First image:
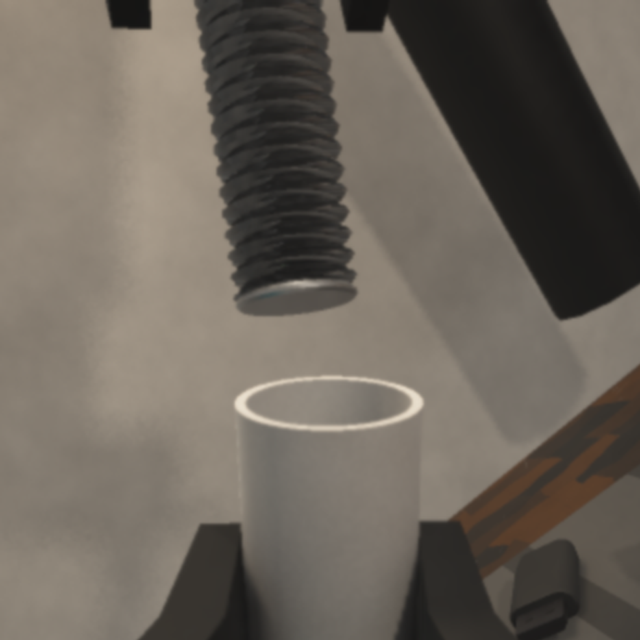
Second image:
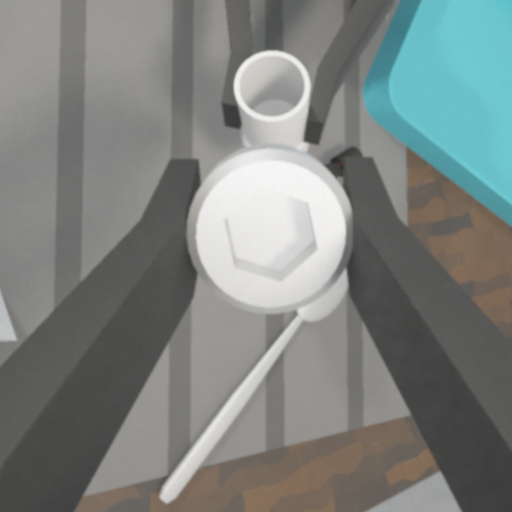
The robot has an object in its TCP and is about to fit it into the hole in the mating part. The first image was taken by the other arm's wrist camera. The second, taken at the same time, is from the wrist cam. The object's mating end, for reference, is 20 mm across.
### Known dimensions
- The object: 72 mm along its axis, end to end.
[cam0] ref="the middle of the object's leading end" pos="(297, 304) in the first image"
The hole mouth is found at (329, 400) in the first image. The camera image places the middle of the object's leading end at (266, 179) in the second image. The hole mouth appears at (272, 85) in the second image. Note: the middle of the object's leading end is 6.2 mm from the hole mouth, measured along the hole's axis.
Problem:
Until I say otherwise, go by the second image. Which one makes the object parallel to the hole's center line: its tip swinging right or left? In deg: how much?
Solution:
1 degree right

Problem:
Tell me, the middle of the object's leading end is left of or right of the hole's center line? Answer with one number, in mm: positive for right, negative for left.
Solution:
-5

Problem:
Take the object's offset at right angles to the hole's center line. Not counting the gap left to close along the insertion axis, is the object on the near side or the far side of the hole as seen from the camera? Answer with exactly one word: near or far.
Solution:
near

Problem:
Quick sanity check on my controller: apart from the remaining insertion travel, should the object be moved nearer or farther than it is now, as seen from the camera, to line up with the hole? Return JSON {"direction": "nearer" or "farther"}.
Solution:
{"direction": "farther"}

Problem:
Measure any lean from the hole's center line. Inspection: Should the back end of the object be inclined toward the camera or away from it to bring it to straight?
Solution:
The back end should be inclined 22° away from the camera.

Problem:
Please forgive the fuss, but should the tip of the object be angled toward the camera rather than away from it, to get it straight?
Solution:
Yes

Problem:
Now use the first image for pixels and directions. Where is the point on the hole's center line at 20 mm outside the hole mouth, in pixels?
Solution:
(327, 237)

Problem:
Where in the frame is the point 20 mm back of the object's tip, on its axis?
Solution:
(280, 173)

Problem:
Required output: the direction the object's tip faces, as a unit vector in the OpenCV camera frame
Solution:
[0.12, 0.99, 0.08]

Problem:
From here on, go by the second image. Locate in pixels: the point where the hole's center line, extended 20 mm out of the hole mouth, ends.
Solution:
(270, 59)

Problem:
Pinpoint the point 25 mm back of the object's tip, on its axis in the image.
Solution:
(267, 193)

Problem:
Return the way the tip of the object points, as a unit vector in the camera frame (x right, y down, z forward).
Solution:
[-0.05, -0.10, 0.99]

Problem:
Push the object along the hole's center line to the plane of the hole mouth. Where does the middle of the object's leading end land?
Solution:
(267, 184)

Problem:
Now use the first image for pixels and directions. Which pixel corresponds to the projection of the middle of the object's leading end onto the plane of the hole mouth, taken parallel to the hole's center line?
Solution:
(298, 343)

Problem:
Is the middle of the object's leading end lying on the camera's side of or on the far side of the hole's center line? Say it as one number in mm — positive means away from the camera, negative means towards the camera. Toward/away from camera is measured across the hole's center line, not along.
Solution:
32

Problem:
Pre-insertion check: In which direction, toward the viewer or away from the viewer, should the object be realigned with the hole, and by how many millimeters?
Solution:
Toward the viewer, 32 mm
